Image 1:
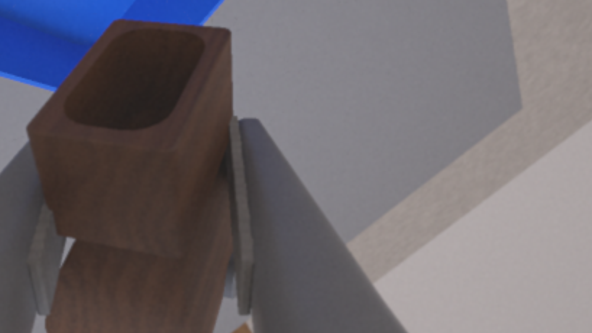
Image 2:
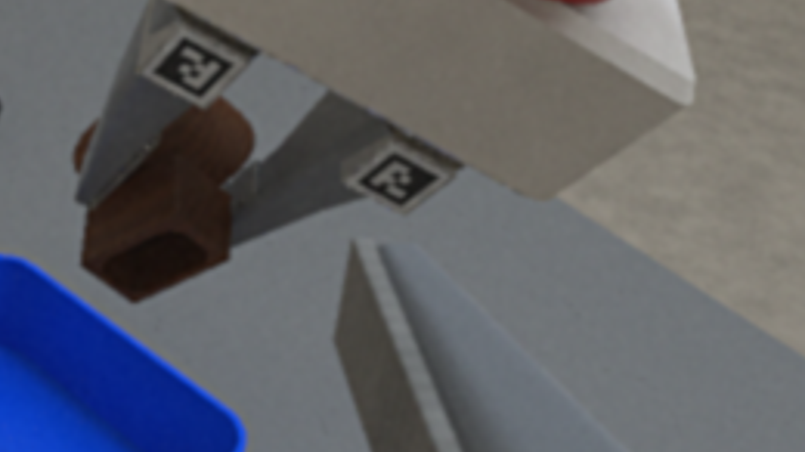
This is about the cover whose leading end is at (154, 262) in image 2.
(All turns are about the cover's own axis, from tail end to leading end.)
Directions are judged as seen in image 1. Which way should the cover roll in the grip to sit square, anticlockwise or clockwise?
anticlockwise
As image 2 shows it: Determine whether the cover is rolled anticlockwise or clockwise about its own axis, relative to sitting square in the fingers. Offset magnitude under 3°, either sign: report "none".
clockwise
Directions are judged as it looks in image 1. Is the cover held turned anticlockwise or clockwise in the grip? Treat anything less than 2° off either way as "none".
clockwise
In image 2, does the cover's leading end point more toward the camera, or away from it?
toward
